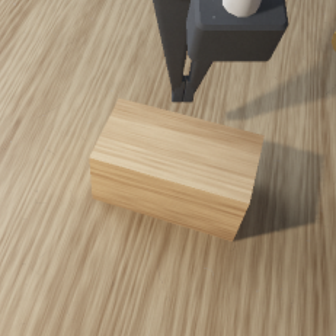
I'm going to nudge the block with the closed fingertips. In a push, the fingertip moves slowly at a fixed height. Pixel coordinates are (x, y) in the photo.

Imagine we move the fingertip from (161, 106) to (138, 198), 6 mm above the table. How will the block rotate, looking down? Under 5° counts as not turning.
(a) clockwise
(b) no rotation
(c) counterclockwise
c
